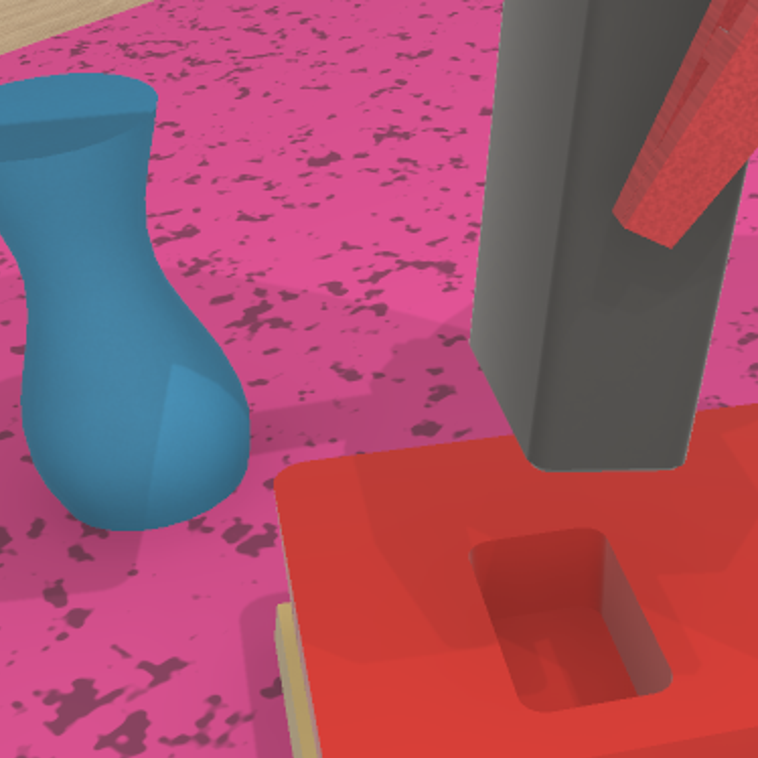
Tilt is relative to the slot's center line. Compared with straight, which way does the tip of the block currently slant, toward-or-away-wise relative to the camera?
Toward the camera
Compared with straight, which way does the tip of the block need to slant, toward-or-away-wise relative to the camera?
Away from the camera
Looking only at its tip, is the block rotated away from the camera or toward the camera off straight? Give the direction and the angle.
Toward the camera, 6°
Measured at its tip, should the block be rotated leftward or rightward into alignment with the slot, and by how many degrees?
Rightward, 6°
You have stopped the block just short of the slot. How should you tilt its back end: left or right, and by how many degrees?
Left, 6°
